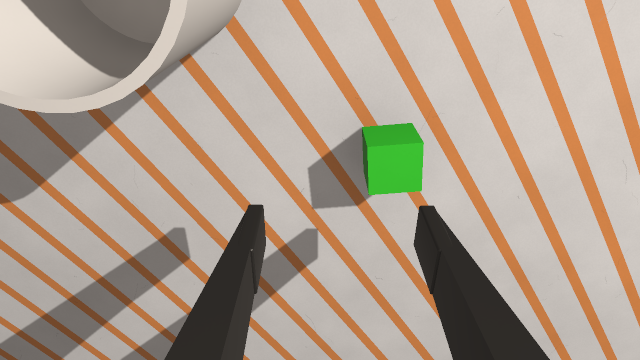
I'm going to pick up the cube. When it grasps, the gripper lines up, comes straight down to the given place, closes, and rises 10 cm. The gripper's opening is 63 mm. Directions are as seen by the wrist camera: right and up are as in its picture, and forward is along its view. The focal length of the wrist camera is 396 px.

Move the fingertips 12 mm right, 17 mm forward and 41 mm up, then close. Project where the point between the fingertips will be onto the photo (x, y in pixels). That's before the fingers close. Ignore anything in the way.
(364, 132)

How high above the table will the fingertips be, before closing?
9 mm

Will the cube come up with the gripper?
Yes.
